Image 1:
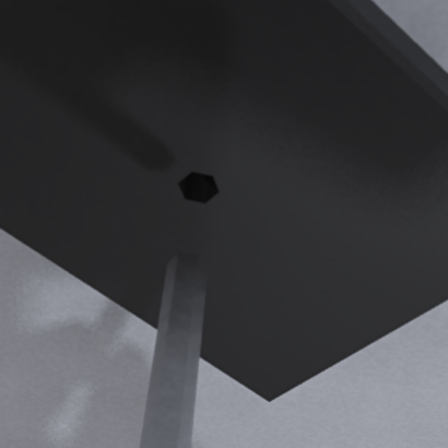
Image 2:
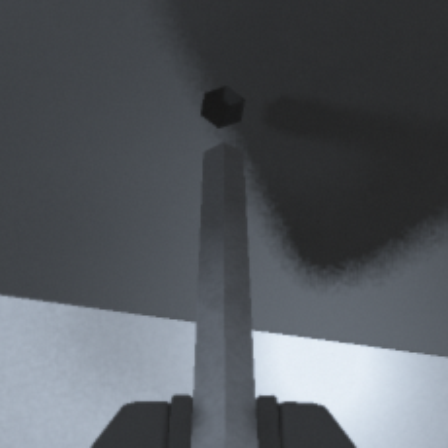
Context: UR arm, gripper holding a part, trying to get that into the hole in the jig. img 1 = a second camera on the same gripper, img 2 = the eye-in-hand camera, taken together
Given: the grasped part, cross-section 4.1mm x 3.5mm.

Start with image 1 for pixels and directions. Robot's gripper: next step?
Roll the part 9° clockwise, as seen from its back end. Then push it straight in.
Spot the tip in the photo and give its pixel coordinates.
(187, 264)
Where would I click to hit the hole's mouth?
(198, 187)
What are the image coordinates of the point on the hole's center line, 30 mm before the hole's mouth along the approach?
(171, 415)
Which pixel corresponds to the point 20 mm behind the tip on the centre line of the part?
(166, 438)
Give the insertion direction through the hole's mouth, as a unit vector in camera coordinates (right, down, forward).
[0.10, -0.62, 0.78]
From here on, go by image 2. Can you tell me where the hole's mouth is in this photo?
(222, 107)
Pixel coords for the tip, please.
(223, 161)
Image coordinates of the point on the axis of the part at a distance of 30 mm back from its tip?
(223, 406)
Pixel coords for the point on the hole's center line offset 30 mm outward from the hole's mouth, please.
(222, 284)
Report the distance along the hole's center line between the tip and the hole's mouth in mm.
12.1 mm
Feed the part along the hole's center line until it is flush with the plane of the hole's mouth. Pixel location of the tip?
(223, 105)
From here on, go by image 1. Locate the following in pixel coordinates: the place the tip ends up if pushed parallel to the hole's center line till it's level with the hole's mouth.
(197, 188)
